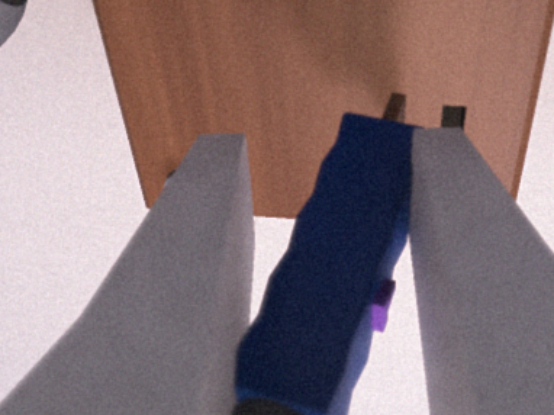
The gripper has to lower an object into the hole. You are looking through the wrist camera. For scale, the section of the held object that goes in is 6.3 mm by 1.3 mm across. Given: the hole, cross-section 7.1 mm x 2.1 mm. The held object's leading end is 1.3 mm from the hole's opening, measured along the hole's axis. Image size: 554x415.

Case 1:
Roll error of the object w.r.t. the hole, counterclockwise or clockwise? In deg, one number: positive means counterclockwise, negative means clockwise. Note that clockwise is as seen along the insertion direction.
0

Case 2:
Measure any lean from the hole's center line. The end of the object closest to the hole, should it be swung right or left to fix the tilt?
It should be swung left.

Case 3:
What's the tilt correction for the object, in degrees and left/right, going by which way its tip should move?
12° left

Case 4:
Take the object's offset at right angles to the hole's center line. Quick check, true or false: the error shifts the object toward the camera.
True

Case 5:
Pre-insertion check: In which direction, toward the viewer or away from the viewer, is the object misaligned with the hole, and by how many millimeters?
Toward the viewer, 3 mm

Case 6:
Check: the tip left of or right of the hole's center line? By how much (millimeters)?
Left, 5 mm

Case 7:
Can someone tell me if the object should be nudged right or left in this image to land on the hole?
It should be nudged right.

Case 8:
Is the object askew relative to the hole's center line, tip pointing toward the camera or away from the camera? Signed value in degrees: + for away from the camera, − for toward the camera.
-1

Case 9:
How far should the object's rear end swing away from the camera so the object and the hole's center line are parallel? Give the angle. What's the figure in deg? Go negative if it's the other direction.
-1

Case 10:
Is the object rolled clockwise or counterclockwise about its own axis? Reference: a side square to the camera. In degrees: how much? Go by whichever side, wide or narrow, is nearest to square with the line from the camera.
Counterclockwise, 13°

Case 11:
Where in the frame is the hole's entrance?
x=451, y=135

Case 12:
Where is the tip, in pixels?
x=398, y=118

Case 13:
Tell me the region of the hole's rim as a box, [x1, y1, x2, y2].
[436, 105, 466, 163]

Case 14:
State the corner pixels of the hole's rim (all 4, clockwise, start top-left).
x=442, y=105, x=466, y=106, x=459, y=163, x=436, y=162

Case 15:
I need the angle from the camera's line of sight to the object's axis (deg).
44°

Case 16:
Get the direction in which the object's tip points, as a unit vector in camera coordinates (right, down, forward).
[0.33, -0.70, 0.63]

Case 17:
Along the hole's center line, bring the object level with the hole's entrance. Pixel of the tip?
x=399, y=109

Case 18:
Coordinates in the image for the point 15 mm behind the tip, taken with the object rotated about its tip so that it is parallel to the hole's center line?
x=388, y=245

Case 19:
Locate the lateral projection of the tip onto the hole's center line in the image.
x=451, y=144
